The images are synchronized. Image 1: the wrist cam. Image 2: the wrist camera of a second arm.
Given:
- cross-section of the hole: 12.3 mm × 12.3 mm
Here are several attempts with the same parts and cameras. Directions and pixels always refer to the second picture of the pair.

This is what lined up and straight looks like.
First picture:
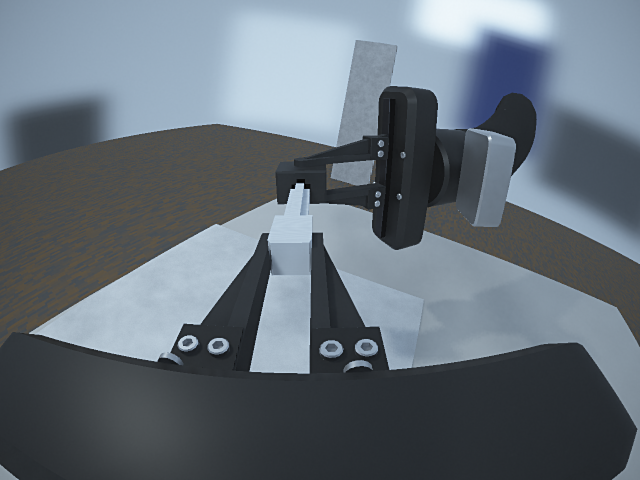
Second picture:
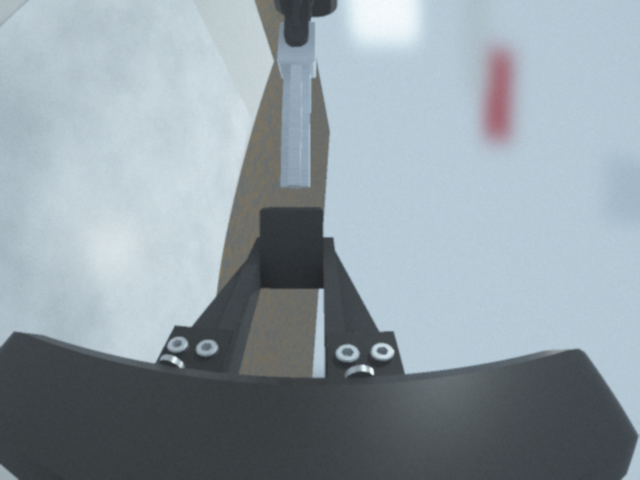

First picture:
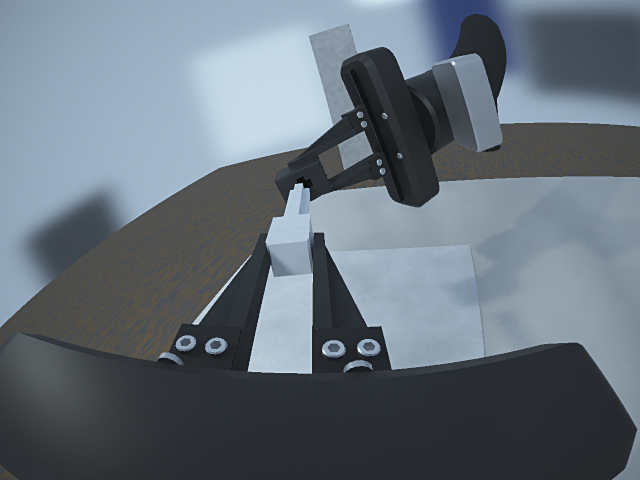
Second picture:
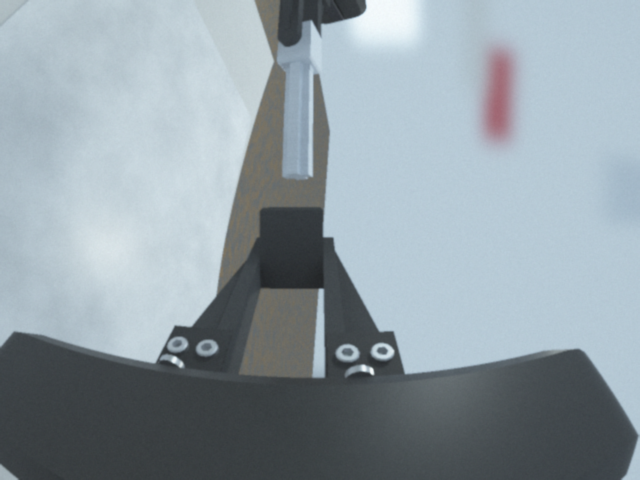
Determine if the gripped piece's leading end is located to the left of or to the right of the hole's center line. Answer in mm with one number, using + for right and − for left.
1

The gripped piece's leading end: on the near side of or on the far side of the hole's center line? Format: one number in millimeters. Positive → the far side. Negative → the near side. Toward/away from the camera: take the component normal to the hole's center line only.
2

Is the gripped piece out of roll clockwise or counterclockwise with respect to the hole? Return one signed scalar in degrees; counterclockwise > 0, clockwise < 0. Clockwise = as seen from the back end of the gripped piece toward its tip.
-17.6
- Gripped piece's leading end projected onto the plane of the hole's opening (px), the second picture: (297, 209)
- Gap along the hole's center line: 14 mm
